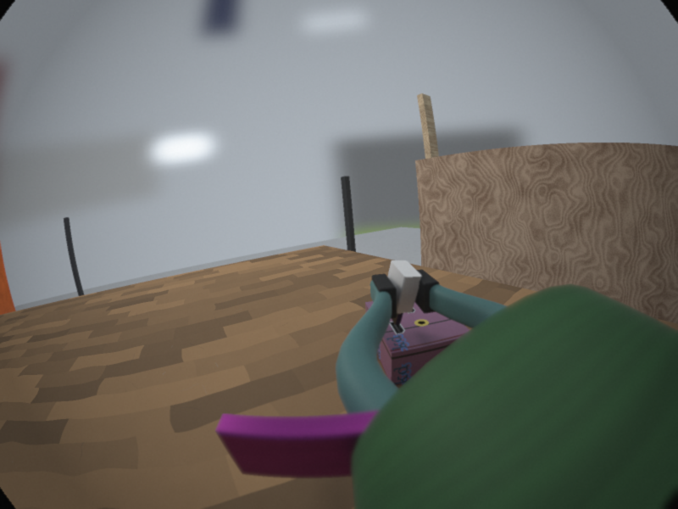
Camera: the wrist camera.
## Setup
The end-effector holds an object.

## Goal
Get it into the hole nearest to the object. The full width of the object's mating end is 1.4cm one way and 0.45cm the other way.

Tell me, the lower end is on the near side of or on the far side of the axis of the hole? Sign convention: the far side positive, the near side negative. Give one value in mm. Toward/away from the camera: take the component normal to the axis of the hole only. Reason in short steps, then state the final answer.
Lower end at [393, 317], hole at [397, 327]
Gap along the axis ≈ 8.7 mm
Pushed straight in, it lands at [394, 330]
Its miss has a component of 3.5 px to the near side
Scale that way ≈ 0.85 px/mm
Offset = 3.5 / 0.85 = 4.1 mm
Answer: -4.1
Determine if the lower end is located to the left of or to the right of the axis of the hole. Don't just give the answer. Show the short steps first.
Lower end at [393, 317], hole at [397, 327]
Gap along the axis ≈ 8.7 mm
Pushed straight in, it lands at [394, 330]
Its miss has a component of 3.2 px left
Scale that way ≈ 1.75 px/mm
Offset = 3.2 / 1.75 = 1.8 mm
Answer: left
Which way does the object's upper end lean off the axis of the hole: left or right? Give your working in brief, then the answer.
Lower end at [393, 317]
30 mm back along its center line: [405, 268]
If it were straight, that would be at [392, 264]
The difference has a component of 13.0 px right
At about 1.97 px/mm, that's 13.0 / 1.97 = 6.6 mm
Its upper end leans asin(6.6 / 30) = 13° that way, so its lower end points left
Answer: right
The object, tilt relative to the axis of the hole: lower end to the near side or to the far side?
far side
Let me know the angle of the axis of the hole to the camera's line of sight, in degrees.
61°
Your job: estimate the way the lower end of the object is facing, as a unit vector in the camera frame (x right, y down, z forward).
[-0.09, 0.91, 0.40]
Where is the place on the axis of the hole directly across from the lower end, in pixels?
[397, 313]
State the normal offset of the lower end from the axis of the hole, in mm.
4.4 mm
